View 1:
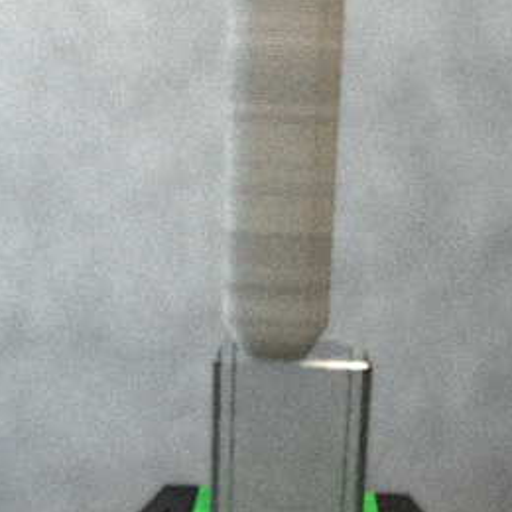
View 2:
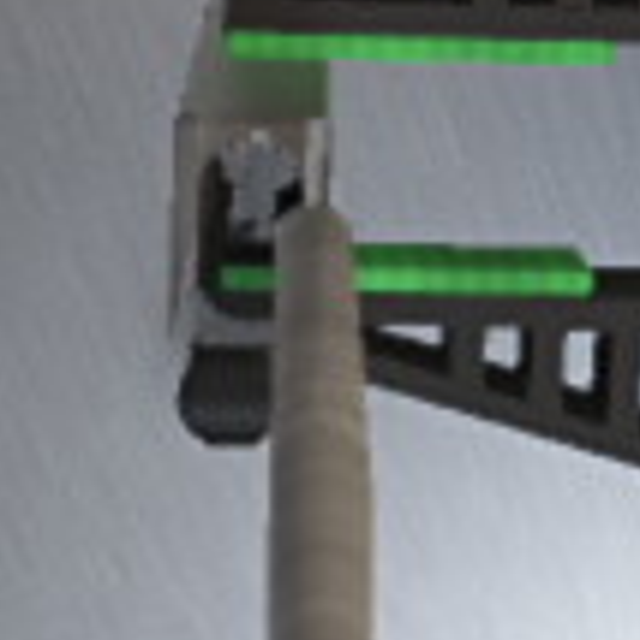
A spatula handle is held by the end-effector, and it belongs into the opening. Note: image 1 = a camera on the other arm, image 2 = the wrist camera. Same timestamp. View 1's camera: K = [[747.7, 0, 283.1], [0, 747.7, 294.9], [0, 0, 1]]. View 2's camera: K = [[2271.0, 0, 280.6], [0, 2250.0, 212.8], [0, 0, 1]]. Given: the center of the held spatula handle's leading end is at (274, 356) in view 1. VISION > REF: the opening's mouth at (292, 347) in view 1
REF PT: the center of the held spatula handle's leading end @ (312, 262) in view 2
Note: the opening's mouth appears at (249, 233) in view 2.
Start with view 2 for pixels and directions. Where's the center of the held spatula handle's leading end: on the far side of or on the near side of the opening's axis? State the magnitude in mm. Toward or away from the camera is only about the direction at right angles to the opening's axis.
2 mm to the far side
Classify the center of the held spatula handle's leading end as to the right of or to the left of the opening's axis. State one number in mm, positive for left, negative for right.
-5
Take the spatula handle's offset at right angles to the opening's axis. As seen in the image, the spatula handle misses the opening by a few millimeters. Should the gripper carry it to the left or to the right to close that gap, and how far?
To the left, 5 mm
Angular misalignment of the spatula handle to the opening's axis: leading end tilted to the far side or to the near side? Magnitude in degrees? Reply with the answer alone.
0.1° to the far side
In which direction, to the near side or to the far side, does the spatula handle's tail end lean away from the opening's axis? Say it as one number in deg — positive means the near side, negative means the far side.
0.1
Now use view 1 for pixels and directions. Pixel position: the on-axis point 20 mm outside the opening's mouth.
(300, 171)
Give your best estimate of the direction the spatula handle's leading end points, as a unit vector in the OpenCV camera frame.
[-0.04, 0.97, 0.22]
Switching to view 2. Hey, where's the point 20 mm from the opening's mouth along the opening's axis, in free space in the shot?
(238, 323)
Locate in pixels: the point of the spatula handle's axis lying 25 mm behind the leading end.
(315, 384)
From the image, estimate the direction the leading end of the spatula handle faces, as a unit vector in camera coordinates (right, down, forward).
[0.01, -0.28, 0.96]
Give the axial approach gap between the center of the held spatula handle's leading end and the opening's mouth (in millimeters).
0
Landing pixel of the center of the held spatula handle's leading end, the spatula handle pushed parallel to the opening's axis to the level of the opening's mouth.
(312, 262)
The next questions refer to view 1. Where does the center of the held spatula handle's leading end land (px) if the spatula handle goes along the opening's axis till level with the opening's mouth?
(274, 358)
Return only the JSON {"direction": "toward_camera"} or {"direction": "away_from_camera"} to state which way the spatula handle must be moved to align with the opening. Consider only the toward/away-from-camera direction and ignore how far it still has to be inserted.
{"direction": "away_from_camera"}
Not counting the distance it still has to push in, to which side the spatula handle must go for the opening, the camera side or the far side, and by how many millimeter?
To the far side, 5 mm.
